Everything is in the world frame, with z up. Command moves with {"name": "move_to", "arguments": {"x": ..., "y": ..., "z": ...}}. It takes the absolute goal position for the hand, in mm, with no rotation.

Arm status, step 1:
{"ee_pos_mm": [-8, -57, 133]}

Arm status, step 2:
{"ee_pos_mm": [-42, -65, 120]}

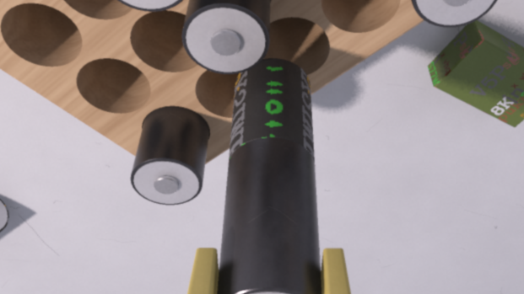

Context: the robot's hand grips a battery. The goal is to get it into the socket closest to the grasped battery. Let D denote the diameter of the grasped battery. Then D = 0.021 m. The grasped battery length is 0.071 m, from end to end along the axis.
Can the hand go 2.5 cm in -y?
{"name": "move_to", "arguments": {"x": -42, "y": -90, "z": 120}}
